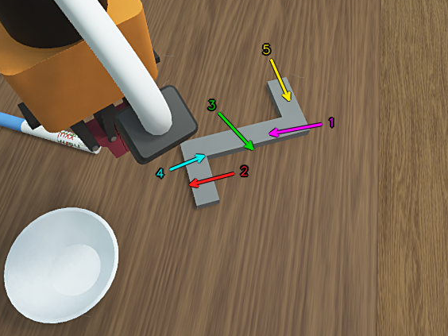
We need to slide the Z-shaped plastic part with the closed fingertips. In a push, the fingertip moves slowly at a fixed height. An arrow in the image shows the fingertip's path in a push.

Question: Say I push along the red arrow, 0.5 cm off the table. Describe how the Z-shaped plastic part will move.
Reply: It slides, and turns clockwise by about 10° (seen from above).
